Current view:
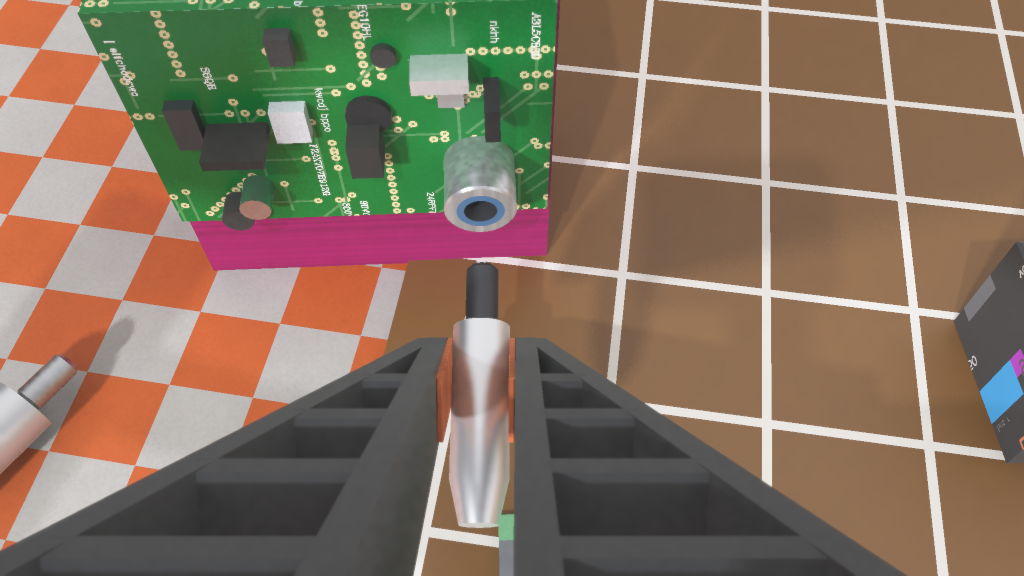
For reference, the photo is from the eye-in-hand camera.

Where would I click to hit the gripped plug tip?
(482, 266)

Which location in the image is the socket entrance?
(480, 211)

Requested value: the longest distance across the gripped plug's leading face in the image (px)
22 px

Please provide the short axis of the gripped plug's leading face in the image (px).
9 px

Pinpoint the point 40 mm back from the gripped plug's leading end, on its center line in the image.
(478, 504)

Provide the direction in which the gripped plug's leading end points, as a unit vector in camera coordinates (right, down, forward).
[0.00, -0.93, 0.37]

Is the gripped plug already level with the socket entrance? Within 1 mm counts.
No

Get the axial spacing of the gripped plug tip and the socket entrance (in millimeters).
12.0 mm

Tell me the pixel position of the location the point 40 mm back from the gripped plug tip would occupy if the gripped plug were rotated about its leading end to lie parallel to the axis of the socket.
(490, 490)

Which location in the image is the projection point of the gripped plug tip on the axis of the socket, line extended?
(482, 266)

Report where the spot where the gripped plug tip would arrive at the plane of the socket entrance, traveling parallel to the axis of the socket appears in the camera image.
(480, 211)

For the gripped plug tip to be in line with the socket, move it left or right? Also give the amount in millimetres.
0.0 mm

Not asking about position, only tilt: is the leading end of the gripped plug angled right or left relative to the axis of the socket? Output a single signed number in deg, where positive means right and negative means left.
3

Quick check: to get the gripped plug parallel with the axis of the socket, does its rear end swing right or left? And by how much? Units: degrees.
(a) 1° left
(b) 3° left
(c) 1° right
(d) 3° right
d

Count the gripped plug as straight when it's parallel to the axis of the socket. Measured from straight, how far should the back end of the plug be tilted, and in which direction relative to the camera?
12°, toward the camera

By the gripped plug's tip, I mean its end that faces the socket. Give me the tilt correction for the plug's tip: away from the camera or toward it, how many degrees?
Away from the camera, 12°

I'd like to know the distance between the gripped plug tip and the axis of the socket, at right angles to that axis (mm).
0.1 mm
